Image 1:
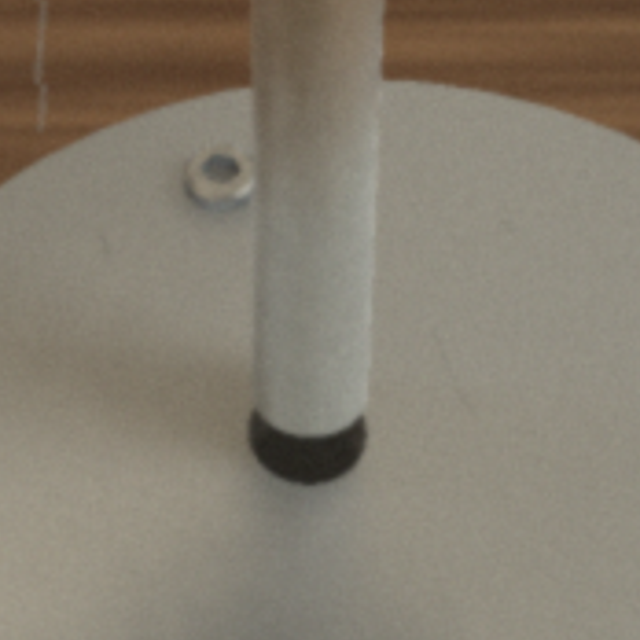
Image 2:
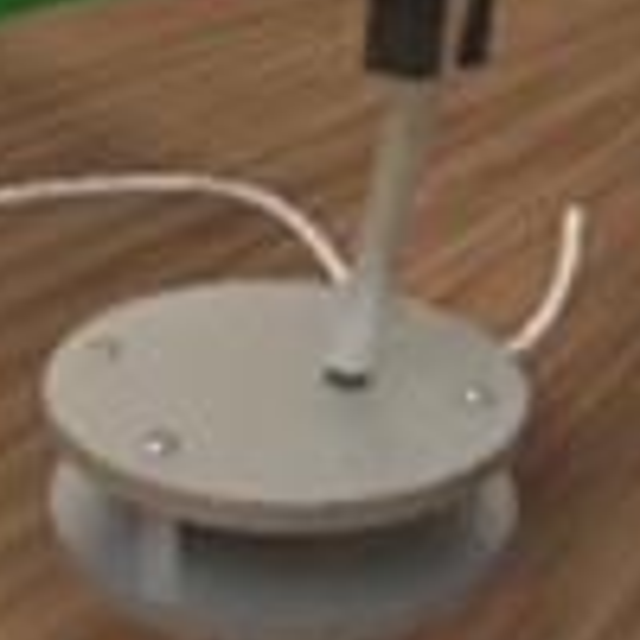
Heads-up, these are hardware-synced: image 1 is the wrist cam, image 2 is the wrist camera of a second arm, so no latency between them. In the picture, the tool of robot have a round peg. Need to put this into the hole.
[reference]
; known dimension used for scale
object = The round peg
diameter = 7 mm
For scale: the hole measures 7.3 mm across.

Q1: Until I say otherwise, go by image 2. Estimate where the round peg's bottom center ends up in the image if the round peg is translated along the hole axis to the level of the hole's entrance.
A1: (350, 379)
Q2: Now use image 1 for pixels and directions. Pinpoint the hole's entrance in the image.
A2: (307, 431)
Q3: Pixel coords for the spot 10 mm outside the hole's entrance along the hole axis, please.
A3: (315, 336)
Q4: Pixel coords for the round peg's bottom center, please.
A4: (309, 401)
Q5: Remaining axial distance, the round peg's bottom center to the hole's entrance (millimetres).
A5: 2.1 mm
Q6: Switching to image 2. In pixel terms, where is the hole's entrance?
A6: (346, 378)
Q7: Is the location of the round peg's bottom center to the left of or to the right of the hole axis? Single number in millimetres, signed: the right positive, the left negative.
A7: 0.6
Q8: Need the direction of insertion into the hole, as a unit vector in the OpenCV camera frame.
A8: [-0.07, 0.93, 0.37]
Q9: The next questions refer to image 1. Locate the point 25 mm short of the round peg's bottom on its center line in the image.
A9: (315, 76)
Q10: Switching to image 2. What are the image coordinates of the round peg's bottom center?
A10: (351, 367)
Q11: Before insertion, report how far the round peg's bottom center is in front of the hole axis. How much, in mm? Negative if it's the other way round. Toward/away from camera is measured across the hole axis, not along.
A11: 0.4
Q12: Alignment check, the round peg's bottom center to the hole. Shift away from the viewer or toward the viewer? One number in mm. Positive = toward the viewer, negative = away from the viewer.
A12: -0.4
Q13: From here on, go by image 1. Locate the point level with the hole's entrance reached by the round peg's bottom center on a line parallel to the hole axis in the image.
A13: (307, 420)
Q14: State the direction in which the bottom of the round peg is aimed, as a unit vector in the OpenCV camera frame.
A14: [0.00, 0.84, 0.54]
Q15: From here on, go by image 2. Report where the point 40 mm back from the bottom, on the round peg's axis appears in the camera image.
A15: (411, 122)
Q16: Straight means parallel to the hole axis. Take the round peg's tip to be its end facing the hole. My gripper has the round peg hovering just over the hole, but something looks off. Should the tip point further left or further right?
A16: Further right.
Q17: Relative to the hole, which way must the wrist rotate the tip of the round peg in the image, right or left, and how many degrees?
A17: Right, 9.5 degrees
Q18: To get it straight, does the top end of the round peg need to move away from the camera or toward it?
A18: Away
